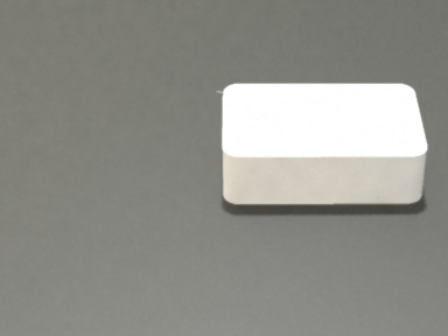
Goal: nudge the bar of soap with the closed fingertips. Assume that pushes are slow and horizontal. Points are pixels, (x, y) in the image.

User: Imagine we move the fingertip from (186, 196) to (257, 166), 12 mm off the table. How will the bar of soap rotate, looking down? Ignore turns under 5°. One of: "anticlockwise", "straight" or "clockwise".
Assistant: straight
